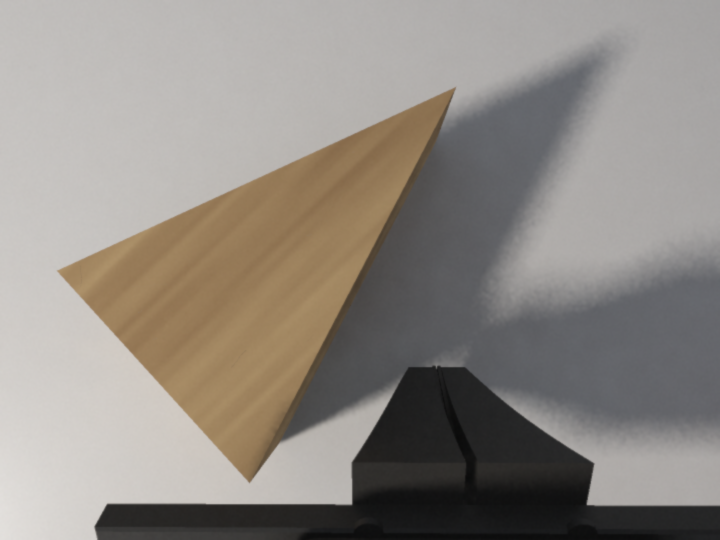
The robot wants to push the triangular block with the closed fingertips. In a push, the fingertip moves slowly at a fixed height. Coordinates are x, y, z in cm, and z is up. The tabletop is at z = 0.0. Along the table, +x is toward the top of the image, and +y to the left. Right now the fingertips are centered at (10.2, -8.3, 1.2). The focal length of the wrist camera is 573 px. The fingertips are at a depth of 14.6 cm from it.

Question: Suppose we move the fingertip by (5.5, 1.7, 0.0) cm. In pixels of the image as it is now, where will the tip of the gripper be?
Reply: (369, 177)

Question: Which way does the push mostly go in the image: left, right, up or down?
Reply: up

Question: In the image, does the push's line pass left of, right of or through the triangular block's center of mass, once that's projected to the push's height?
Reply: Right of it

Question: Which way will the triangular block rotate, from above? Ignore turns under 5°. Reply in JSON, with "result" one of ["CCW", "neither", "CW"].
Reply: {"result": "CCW"}
